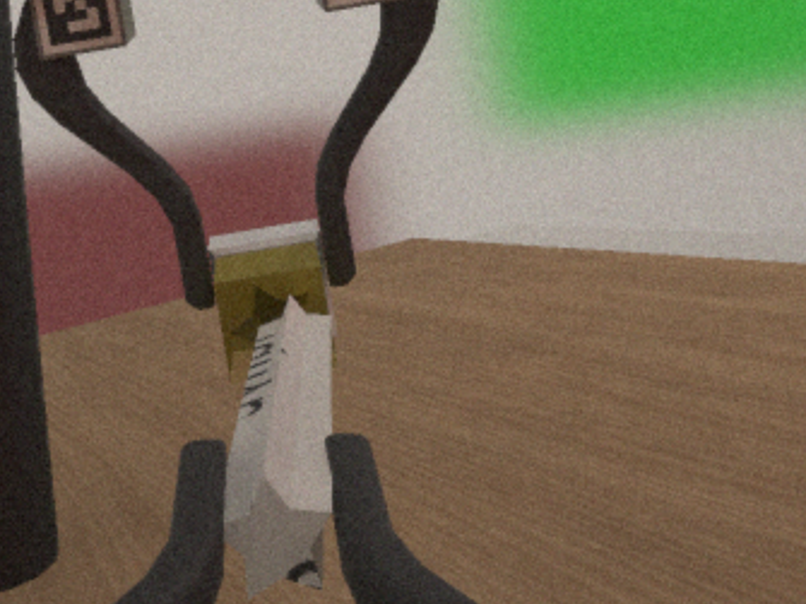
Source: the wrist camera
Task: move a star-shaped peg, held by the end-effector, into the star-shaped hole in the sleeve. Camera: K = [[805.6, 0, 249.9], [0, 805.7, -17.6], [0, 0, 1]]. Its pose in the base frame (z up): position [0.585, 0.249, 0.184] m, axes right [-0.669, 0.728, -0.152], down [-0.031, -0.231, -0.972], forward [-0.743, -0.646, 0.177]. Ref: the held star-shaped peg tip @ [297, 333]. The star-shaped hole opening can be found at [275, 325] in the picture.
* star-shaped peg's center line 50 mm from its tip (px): [281, 484]
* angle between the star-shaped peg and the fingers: 7.3 degrees
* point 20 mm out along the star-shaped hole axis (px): [280, 379]
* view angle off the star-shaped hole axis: 24.4 degrees
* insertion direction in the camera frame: [-0.01, -0.02, 1.00]
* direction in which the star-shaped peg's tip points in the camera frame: [0.10, 0.06, 0.99]
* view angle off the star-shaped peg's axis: 20.2 degrees
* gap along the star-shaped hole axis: 4.6 mm
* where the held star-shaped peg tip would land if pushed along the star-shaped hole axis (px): [295, 322]

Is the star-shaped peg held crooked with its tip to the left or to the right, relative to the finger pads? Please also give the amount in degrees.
right, 5.8 degrees

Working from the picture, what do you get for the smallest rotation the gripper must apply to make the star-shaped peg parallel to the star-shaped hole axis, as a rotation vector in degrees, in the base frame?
[-3, 5, 5]

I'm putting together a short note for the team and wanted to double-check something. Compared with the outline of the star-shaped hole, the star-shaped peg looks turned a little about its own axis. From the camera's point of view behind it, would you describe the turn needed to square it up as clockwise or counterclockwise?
Counterclockwise

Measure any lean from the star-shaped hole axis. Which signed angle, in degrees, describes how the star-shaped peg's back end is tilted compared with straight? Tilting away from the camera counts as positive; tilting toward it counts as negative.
-5.3°

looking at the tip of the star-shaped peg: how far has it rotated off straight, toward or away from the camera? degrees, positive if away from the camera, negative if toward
+5.3°

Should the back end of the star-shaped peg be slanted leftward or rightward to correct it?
It should be slanted rightward.

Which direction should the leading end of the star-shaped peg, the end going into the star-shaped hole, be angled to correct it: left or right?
left
